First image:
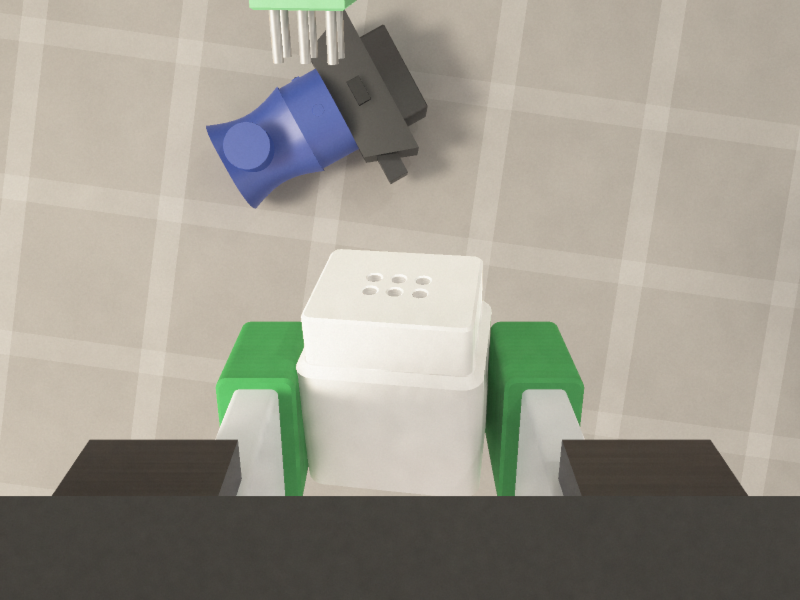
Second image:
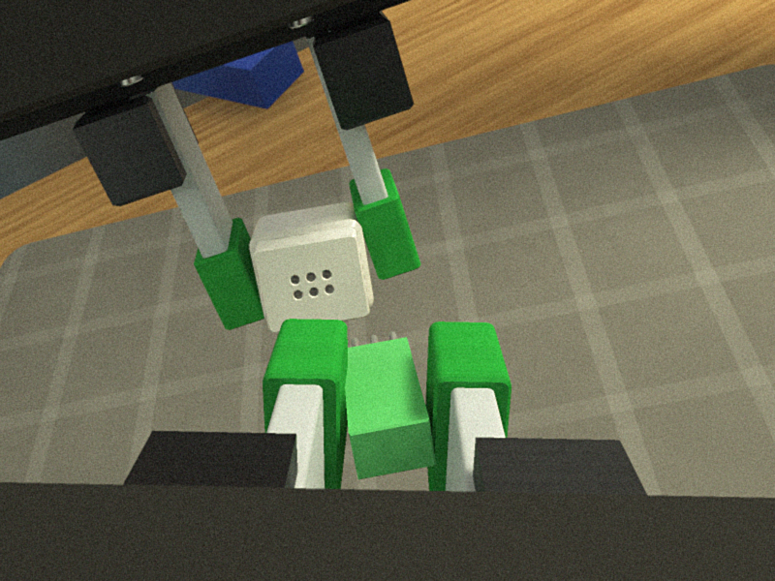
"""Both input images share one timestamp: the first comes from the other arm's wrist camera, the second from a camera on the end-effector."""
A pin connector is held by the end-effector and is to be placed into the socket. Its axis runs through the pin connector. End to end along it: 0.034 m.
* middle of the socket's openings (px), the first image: (396, 285)
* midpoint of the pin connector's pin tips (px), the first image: (309, 59)
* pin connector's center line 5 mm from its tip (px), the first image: (306, 18)
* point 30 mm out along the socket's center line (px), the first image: (388, 69)
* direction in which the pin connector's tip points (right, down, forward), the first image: [0.01, 0.87, 0.49]
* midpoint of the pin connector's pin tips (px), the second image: (375, 346)
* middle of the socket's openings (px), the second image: (312, 284)
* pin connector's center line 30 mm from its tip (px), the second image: (390, 434)
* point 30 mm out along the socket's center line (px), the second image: (311, 334)
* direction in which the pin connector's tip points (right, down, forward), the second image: [-0.09, -0.36, 0.93]
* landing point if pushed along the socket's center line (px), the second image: (365, 296)
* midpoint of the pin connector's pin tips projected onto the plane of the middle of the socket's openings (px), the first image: (328, 264)

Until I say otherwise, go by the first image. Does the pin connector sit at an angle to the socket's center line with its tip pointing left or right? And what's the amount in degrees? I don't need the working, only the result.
left, 1 degree

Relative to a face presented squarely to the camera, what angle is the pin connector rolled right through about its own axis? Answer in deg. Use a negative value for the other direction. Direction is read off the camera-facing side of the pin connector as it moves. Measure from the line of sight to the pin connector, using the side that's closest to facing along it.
-16

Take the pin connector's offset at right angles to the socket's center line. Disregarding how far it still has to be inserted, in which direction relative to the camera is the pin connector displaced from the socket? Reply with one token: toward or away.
away

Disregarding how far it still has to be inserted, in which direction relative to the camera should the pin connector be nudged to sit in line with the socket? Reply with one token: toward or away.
toward

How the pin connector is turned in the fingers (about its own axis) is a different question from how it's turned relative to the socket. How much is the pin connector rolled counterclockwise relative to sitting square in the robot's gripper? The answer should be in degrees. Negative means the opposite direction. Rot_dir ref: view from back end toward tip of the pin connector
+10

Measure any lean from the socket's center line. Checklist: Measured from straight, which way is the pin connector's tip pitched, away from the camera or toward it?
The tip is pitched 3° toward the camera.

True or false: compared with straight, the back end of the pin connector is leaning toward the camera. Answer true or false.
false

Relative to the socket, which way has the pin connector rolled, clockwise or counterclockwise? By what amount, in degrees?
0 degrees
